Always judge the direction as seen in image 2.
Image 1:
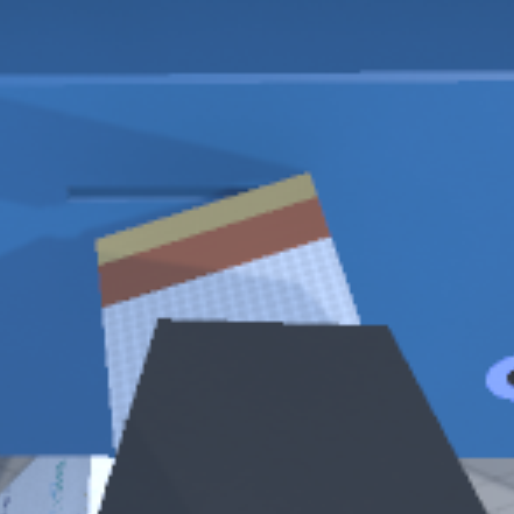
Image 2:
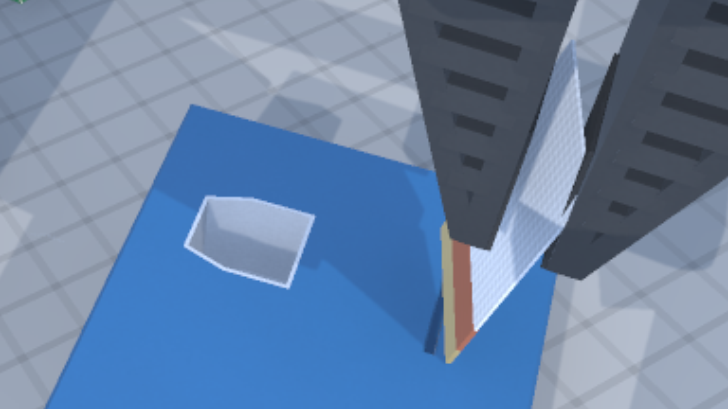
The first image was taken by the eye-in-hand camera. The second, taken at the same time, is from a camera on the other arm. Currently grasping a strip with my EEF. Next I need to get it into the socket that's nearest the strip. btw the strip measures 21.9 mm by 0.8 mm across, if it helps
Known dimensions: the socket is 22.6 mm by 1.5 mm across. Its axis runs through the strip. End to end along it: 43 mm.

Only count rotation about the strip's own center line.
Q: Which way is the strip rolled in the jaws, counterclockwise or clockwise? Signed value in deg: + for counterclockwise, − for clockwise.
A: +18

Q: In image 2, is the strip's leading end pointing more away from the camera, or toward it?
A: Away
